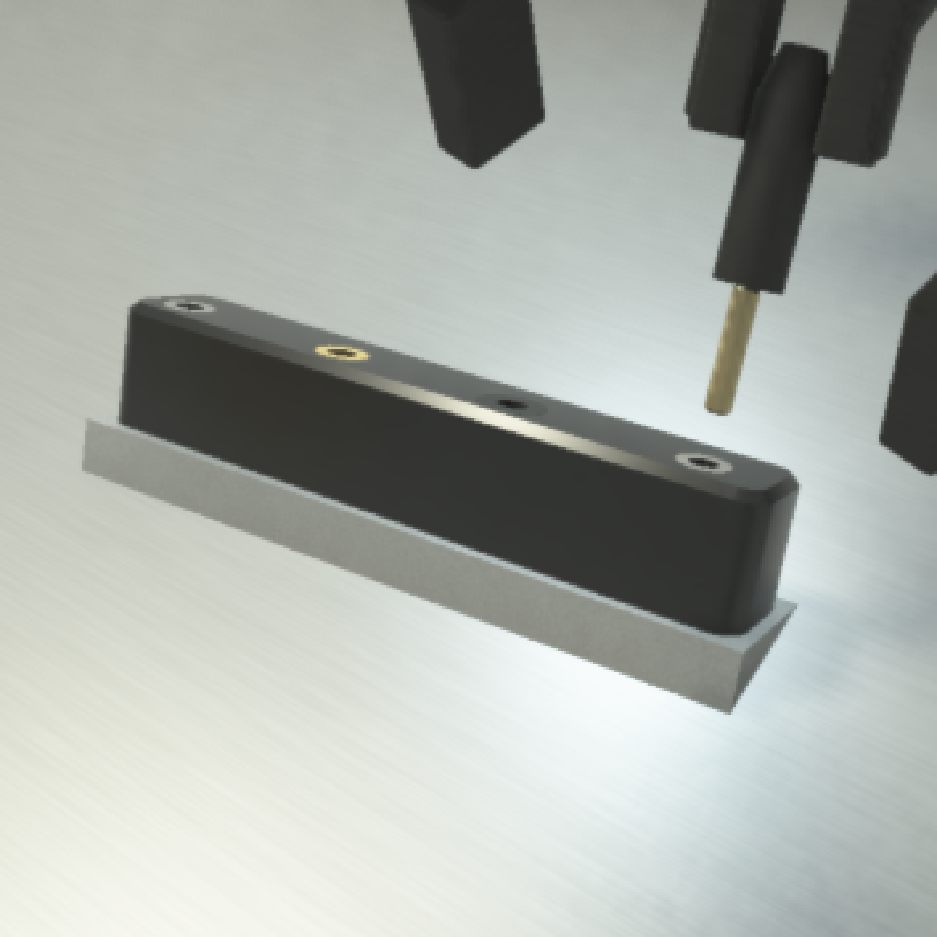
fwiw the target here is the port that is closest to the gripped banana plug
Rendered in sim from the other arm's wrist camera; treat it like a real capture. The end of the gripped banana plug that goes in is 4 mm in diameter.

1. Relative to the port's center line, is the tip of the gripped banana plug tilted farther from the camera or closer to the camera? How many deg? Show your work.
If it were straight, the gripped banana plug would be seen about 77° from end-on
It's seen about 81° from end-on
Its back end leans 81 - 77 = 4° farther from the camera, so its tip points closer to the camera
Final answer: Closer, 4 deg

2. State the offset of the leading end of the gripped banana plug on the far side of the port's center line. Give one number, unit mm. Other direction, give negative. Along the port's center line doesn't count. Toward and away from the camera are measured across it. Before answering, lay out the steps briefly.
Tip at (716, 413), port at (703, 462)
Gap along the axis ≈ 7.0 mm
Pushed straight in, it lands at (706, 460)
Its miss has a component of 2.8 px farther from the camera
Scale that way ≈ 1.89 px/mm
Offset = 2.8 / 1.89 = 1.5 mm
Final answer: 1.5

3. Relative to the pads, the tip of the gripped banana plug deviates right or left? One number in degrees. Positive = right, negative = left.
0

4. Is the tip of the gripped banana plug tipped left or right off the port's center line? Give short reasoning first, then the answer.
Tip at (716, 413)
50 mm back along its center line: (805, 50)
If it were straight, that would be at (790, 44)
The difference has a component of 15.5 px right
At about 7.63 px/mm, that's 15.5 / 7.63 = 2.0 mm
Its back end leans asin(2.0 / 50) = 2° that way, so its tip points left
Final answer: Left

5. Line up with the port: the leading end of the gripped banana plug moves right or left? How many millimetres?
Left, 0.4 mm
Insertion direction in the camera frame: [-0.19, 0.96, 0.22]
